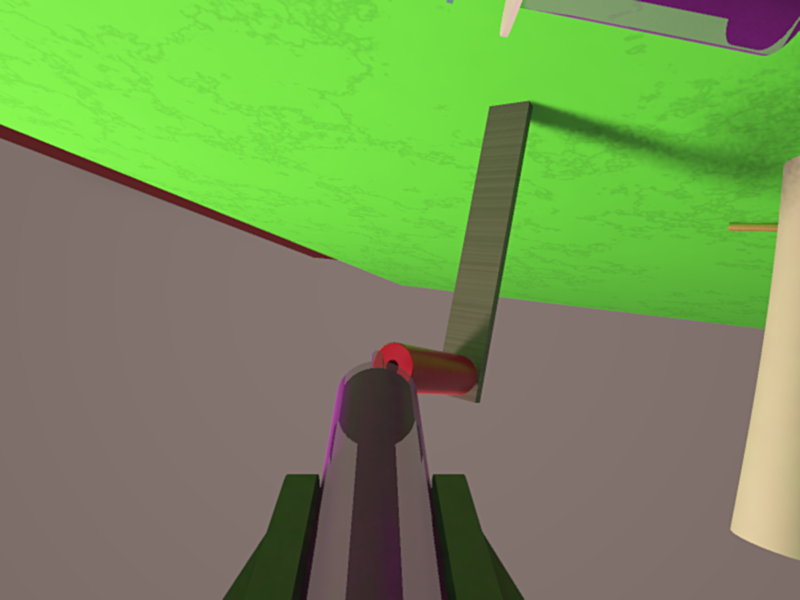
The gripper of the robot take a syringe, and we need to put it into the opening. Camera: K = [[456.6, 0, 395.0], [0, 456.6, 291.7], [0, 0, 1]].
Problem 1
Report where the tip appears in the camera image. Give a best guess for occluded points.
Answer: (377, 355)
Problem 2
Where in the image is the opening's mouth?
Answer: (392, 367)
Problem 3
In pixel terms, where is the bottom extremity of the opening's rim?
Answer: (391, 374)
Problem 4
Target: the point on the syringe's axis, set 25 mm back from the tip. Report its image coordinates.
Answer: (377, 404)
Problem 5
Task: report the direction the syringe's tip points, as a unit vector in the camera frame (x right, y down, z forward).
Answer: [-0.03, -0.31, 0.95]
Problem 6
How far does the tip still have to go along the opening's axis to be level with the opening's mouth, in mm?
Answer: 9 mm
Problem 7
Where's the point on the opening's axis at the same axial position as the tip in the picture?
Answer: (374, 365)
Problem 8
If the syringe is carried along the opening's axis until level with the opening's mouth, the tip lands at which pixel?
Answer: (394, 358)
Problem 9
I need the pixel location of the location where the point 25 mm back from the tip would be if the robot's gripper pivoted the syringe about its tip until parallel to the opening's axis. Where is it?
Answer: (315, 346)
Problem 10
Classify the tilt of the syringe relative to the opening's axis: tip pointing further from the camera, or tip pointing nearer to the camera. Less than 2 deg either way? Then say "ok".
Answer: further
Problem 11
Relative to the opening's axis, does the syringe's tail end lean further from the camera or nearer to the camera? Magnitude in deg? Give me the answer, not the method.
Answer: 39 deg nearer
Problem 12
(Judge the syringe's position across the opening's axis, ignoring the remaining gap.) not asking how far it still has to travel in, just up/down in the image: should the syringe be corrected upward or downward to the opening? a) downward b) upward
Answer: a
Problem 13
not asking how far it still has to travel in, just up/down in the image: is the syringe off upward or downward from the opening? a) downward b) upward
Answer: b
